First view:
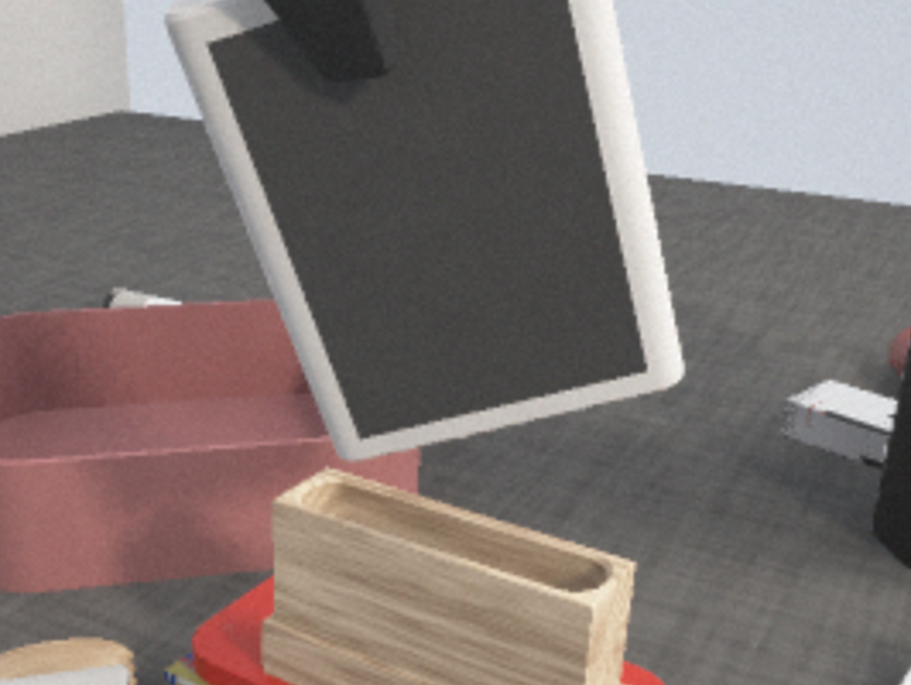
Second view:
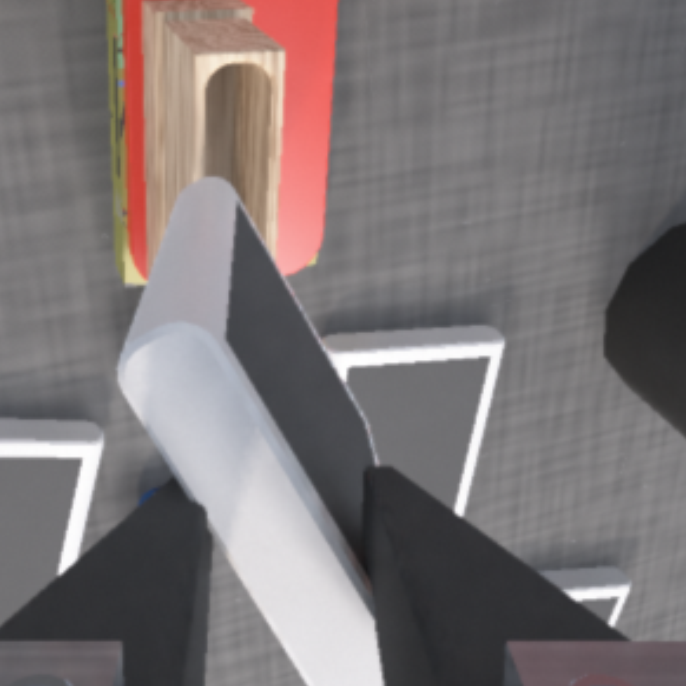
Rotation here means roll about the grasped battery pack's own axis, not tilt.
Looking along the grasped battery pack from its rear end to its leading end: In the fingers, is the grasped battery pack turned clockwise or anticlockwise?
anticlockwise
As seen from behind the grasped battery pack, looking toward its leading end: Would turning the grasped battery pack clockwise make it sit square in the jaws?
yes
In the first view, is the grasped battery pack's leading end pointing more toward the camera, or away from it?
away
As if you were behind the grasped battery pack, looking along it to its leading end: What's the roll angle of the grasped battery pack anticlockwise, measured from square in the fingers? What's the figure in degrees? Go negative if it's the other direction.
+29
